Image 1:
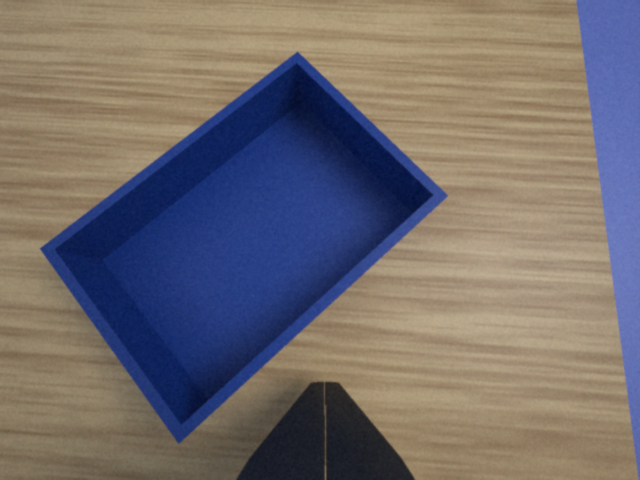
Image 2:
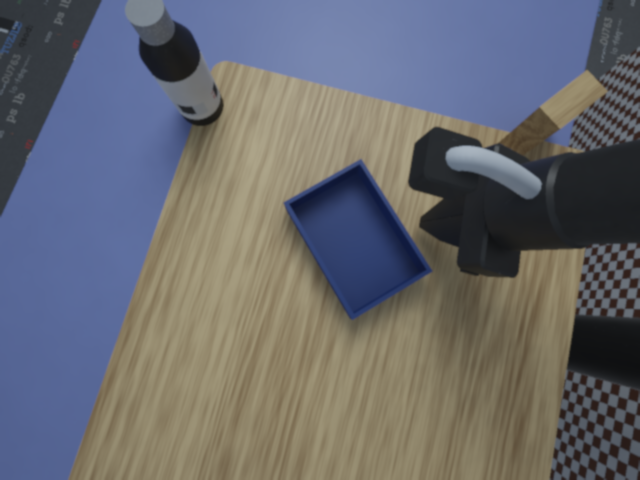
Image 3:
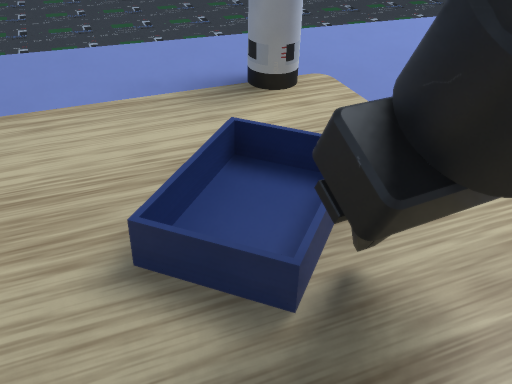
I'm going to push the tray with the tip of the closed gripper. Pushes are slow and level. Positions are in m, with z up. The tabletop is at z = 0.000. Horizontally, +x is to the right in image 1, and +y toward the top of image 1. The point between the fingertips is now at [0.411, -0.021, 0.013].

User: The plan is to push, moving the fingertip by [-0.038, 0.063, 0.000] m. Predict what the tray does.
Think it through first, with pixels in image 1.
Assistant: The push goes from [324, 385] to [235, 227].
In image 1, it goes mostly up.
The center of mass is at [256, 233].
The push's line passes left of the center of mass.
Pushing up, left of the center of mass, turns it clockwise.
Answer: It slides, and turns clockwise by about 20° (seen from above).

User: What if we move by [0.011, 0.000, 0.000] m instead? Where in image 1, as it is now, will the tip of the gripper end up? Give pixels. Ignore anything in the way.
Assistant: [352, 385]
